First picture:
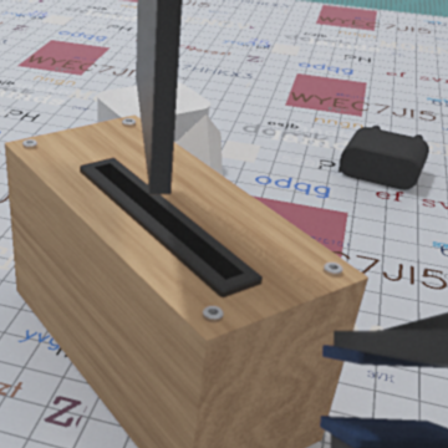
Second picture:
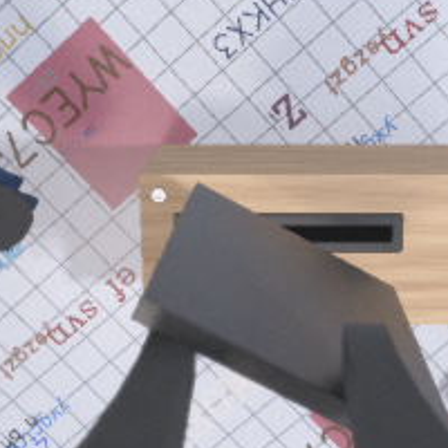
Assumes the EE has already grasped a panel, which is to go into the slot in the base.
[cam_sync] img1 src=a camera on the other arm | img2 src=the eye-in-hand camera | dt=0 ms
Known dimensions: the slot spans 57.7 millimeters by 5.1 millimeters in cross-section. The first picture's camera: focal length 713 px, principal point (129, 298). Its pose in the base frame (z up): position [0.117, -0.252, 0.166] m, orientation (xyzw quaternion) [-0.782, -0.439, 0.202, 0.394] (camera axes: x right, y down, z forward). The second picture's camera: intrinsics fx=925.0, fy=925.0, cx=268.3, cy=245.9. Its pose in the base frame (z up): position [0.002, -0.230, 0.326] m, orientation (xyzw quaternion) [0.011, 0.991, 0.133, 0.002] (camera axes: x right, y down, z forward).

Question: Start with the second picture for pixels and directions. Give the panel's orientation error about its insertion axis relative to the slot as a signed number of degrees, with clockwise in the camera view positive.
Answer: 29°
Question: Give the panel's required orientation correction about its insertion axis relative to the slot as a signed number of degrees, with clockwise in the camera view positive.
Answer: -29°
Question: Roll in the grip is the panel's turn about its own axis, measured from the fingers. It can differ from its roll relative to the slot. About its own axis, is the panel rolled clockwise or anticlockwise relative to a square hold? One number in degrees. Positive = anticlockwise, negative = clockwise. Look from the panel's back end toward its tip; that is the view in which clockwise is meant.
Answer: -29
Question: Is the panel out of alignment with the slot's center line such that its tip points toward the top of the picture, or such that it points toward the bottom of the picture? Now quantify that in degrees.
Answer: down, 1°
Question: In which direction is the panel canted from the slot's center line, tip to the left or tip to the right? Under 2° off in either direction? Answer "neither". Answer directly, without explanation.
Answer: neither
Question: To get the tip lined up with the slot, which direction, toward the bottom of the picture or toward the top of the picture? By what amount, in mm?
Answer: down, 3.8 mm
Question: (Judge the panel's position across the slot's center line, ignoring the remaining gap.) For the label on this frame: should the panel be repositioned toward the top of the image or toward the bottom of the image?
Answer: Bottom
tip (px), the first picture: (150, 128)
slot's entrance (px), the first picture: (161, 214)
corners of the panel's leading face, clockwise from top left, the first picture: (135, 79), (151, 79), (171, 195), (149, 195)
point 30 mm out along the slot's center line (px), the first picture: (169, 92)
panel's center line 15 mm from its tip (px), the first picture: (153, 60)
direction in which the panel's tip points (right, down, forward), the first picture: [-0.02, 0.78, 0.62]
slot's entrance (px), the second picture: (288, 233)
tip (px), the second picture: (292, 241)
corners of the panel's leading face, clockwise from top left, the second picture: (197, 181), (393, 286), (385, 299), (189, 195)
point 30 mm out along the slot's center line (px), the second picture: (291, 264)
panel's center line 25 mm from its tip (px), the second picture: (294, 267)
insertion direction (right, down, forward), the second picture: [0.00, -0.26, 0.96]
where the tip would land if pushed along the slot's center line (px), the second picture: (290, 220)
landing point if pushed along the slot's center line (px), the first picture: (146, 217)
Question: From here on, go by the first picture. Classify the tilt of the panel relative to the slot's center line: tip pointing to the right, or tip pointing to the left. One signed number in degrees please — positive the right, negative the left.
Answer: +1
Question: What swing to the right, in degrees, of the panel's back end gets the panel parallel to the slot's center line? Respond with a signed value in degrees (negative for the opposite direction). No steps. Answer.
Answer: +1
